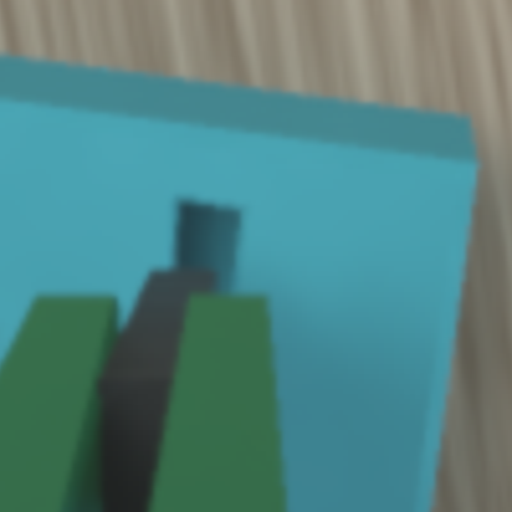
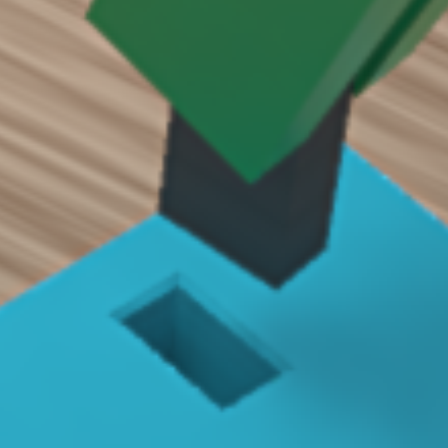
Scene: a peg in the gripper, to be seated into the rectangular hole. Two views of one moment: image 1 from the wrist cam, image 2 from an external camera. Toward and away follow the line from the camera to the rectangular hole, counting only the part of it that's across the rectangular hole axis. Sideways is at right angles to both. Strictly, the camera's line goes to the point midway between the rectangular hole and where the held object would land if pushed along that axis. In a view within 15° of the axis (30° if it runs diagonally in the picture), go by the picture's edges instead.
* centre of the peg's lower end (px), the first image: (184, 331)
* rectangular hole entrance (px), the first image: (201, 265)
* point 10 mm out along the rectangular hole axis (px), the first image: (188, 300)
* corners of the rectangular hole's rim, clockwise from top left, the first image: (176, 202), (240, 211), (226, 328), (163, 319)
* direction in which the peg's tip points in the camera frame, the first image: [0.09, -0.12, 0.99]
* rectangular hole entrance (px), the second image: (201, 341)
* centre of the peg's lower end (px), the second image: (241, 231)
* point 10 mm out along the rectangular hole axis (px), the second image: (215, 234)
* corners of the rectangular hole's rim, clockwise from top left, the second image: (119, 315), (179, 279), (283, 367), (223, 404)
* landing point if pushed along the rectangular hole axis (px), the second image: (223, 357)
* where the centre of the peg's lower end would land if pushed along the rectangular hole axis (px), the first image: (201, 288)
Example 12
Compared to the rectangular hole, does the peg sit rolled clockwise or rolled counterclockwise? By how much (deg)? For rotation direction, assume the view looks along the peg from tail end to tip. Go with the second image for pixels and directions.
8° counterclockwise
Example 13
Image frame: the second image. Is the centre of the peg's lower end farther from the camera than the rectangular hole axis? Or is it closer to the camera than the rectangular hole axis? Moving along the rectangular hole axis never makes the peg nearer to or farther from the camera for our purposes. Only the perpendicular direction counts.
closer
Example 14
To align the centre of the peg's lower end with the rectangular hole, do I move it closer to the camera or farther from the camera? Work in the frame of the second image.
farther
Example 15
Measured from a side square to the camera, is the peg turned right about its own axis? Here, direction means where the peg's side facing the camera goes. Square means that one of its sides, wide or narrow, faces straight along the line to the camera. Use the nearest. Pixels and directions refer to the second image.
no
